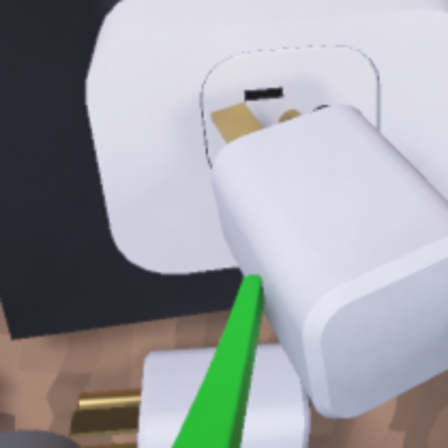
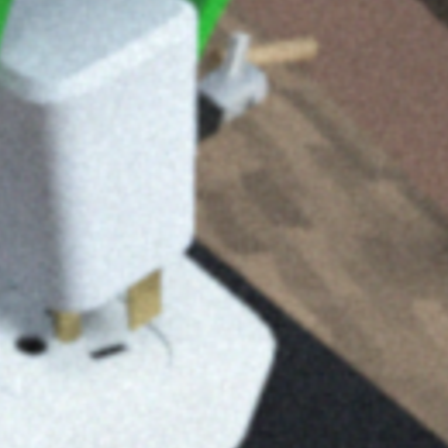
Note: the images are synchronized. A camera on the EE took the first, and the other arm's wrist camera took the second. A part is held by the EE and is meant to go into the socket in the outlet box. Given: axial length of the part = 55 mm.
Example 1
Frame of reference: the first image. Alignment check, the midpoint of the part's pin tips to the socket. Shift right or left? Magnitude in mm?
right, 6 mm

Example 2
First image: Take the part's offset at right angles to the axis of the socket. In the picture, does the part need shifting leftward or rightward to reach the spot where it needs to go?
It needs shifting rightward.

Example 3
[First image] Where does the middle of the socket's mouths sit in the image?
(293, 120)

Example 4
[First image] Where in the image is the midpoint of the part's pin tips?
(259, 129)

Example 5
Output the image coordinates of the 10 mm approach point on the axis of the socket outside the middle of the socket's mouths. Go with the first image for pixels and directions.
(299, 151)

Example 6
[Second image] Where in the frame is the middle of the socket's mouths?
(60, 337)

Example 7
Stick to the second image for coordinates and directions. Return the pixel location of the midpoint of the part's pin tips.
(96, 317)

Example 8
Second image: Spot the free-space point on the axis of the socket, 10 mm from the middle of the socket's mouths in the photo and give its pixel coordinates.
(70, 287)

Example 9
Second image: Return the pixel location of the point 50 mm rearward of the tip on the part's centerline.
(74, 49)

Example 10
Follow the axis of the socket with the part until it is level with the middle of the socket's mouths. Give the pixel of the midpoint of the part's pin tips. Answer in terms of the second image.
(93, 329)

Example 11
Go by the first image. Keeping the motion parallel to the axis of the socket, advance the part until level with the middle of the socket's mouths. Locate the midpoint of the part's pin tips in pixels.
(258, 122)

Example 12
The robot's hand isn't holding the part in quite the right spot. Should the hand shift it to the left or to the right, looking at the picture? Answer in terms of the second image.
It should shift it to the left.
